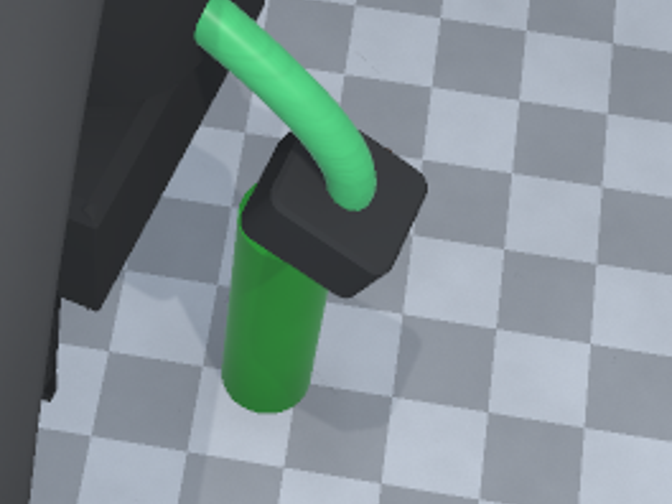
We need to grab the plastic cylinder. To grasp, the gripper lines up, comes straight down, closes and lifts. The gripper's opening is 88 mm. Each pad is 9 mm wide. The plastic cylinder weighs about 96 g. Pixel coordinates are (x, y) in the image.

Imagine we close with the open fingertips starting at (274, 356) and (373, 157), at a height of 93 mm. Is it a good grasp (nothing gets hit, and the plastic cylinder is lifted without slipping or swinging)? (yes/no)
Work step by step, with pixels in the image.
Way in: clear.
The fingers overlap it by 21 mm from their tips.
They meet a corner or a slope.
That's too steep for friction to hold.
Answer: no
